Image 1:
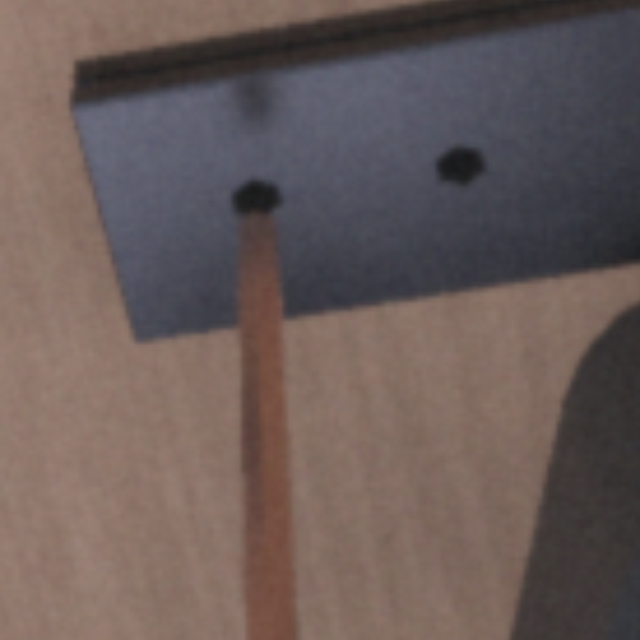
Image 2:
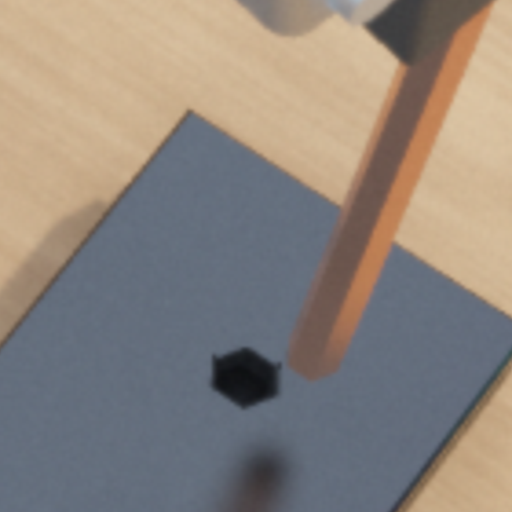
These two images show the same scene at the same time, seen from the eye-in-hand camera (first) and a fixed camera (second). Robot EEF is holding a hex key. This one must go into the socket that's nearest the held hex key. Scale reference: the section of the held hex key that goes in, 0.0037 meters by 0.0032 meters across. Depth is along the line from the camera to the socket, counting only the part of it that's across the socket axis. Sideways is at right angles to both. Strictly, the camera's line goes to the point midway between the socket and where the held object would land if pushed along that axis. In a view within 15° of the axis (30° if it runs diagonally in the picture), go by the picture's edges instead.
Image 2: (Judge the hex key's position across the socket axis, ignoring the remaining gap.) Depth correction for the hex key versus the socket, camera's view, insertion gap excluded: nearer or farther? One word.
farther
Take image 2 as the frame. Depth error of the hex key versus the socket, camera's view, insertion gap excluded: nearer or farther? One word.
nearer
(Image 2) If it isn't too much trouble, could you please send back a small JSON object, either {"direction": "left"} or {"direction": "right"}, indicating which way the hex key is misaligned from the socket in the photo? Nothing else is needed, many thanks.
{"direction": "right"}
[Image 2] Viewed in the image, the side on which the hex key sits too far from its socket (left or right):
Right
